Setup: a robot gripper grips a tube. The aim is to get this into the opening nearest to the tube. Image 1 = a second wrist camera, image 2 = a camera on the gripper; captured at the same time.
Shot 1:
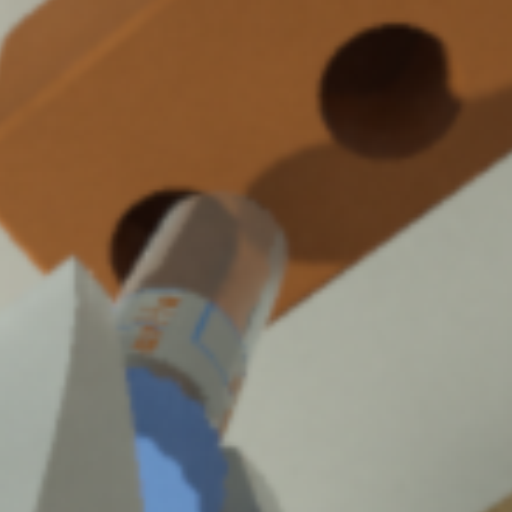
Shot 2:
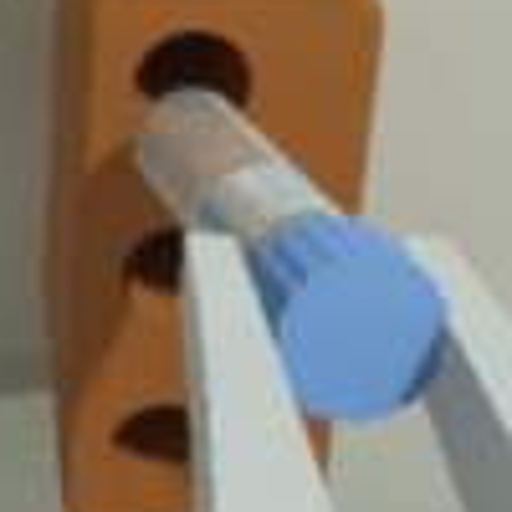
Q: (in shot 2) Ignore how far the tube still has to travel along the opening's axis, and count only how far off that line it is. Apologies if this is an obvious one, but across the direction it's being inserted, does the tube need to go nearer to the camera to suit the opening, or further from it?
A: nearer
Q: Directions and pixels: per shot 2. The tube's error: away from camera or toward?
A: Away from the camera.
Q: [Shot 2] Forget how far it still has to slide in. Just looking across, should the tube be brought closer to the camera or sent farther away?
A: closer
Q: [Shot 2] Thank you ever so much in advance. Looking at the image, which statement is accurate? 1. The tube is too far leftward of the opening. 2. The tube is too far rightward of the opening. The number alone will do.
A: 1
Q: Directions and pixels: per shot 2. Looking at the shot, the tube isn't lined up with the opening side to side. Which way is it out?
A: Left
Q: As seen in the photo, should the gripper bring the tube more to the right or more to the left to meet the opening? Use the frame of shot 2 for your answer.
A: It should bring it more to the right.
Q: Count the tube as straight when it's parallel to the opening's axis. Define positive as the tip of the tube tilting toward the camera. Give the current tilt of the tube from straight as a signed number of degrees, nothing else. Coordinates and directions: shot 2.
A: -7
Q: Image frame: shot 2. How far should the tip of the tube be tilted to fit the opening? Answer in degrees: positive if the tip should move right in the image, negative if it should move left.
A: +11°
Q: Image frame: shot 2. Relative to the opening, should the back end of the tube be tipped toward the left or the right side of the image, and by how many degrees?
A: Toward the left side, 11 degrees
